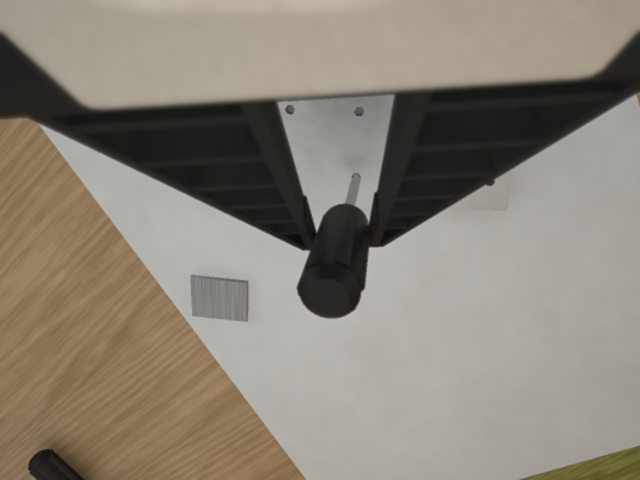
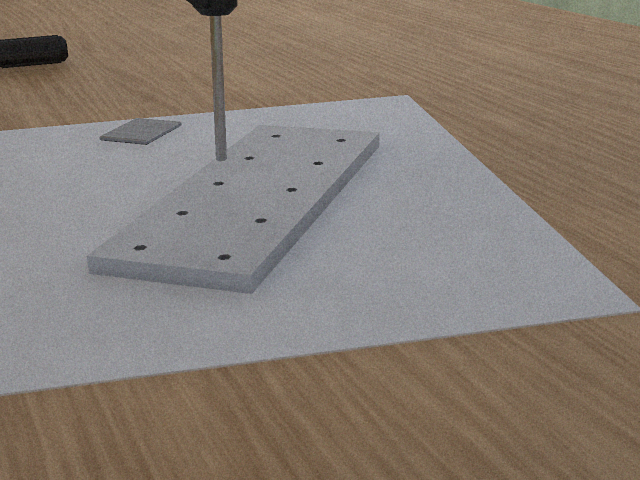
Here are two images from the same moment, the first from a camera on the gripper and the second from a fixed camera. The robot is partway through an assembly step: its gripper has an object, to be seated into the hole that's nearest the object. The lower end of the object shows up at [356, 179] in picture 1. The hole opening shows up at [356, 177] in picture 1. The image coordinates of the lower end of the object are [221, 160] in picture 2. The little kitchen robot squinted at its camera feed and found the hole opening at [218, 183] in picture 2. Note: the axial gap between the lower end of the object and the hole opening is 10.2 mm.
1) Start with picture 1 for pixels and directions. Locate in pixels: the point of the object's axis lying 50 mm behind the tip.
[347, 216]

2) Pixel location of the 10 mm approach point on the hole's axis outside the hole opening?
[355, 183]

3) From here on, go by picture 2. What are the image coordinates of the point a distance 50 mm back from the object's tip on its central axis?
[216, 32]

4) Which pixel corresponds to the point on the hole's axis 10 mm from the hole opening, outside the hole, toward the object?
[216, 160]

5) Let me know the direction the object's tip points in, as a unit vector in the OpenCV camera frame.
[0.00, 0.93, 0.36]

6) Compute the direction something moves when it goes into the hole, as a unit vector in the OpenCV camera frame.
[0.04, 0.91, 0.40]

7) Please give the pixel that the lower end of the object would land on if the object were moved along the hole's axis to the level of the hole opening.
[223, 184]

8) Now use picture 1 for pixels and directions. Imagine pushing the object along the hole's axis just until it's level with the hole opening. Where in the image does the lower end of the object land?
[356, 172]

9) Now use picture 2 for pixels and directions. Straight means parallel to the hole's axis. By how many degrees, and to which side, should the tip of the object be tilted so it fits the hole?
2° to the right

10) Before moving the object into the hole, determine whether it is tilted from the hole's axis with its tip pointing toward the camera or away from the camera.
Toward

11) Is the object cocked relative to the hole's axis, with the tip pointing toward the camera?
Yes

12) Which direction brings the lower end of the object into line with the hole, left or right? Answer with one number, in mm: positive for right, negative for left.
-2.0

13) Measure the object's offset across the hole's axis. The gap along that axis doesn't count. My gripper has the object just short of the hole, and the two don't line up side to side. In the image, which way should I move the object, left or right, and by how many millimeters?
Left, 2.0 mm

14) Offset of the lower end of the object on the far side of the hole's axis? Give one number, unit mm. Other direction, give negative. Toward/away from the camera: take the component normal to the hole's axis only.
-1.0

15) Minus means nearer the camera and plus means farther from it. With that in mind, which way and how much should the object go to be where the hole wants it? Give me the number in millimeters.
+1.0 mm

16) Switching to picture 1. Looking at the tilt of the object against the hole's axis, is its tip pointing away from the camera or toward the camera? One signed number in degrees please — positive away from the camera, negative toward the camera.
1
